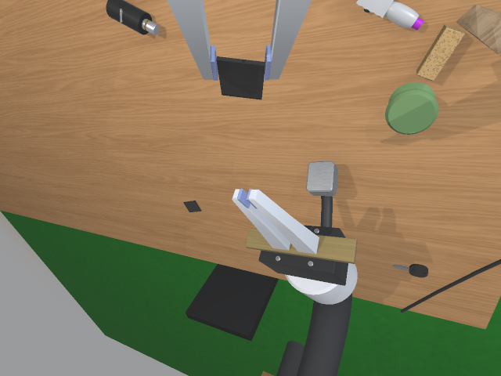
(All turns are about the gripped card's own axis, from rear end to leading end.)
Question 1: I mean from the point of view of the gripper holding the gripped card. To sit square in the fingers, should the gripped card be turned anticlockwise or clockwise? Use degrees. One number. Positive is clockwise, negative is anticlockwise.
-8

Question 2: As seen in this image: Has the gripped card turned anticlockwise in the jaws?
no
